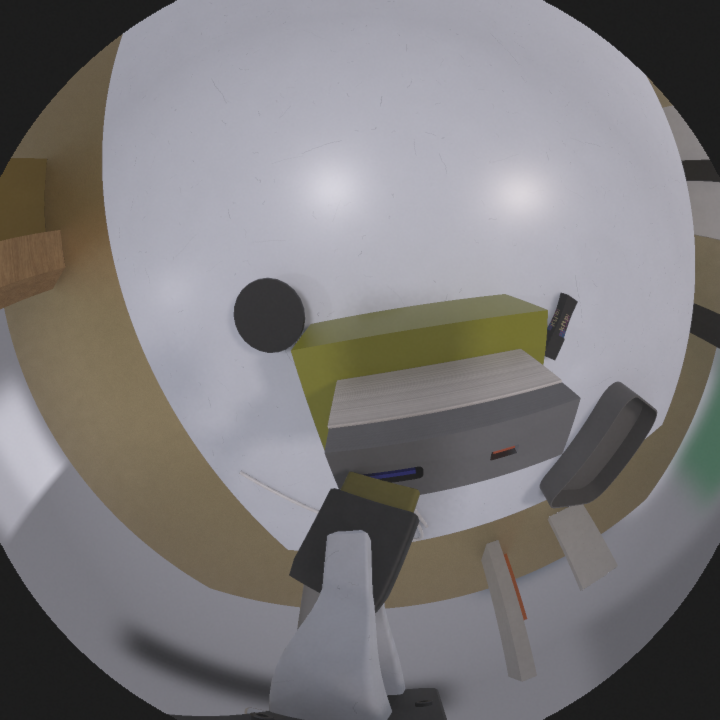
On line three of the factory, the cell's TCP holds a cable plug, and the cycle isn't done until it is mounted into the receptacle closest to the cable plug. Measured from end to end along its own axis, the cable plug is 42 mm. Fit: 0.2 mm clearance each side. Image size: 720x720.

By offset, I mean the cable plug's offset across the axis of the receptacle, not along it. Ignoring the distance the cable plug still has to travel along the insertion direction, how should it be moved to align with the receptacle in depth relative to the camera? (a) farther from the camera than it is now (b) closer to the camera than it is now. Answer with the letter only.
a
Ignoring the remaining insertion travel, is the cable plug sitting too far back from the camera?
No.
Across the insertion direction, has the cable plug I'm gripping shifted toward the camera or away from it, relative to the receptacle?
It has shifted toward the camera.
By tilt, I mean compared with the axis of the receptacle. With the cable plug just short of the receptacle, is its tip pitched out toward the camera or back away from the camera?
Out toward the camera
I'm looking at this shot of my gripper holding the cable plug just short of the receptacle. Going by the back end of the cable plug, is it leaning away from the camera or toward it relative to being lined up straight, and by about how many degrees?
Away from the camera, 21°
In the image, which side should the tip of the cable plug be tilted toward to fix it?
Left
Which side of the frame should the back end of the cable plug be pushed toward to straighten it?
Right
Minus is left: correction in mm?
1.8 mm
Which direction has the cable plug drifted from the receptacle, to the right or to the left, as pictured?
It has drifted to the left.
